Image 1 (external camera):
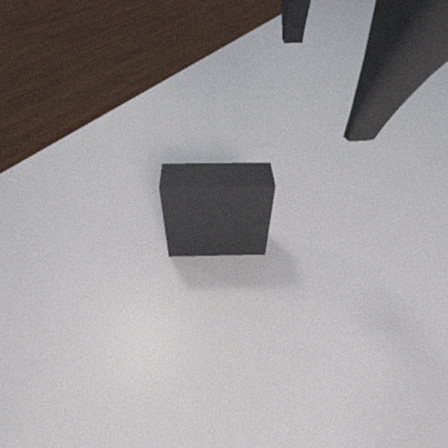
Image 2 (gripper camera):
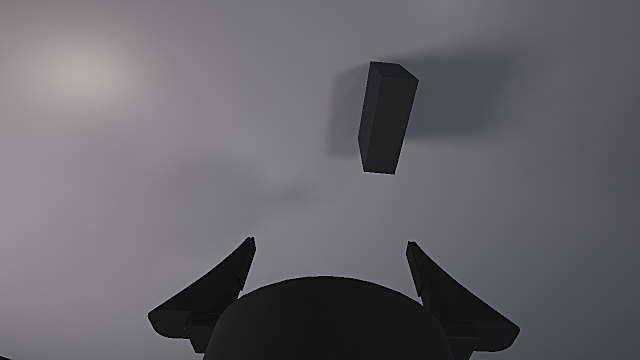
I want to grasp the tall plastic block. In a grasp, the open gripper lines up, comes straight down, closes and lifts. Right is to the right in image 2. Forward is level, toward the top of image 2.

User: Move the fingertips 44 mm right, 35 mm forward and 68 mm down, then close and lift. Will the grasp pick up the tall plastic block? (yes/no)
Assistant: no

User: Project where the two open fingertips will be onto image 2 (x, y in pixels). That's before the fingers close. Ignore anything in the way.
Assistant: (336, 136) and (457, 137)
